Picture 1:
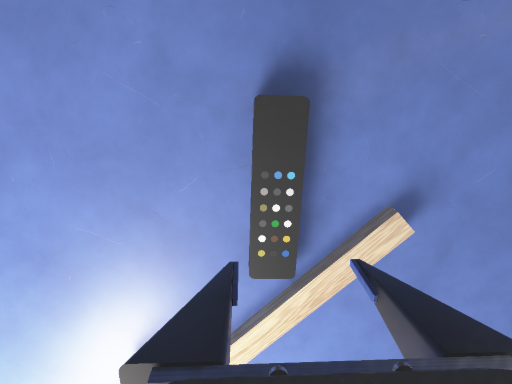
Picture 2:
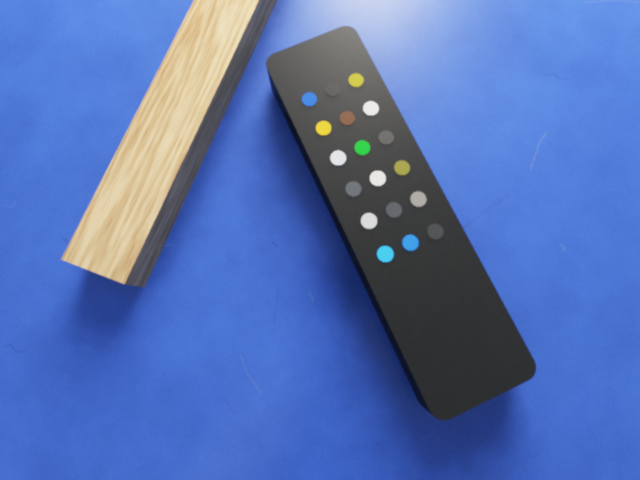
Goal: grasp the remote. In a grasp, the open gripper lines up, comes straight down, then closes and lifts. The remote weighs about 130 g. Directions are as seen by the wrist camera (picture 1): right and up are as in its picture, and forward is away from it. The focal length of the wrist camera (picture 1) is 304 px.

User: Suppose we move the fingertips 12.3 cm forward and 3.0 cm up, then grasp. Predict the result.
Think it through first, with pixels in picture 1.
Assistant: Open fingertips: (246, 199) and (309, 199)
Their height above the table: 2.2 cm
Way in: clear.
Between the pads: nothing. They close 0.3 cm short of it.
Answer: The fingers miss it, and close on air.
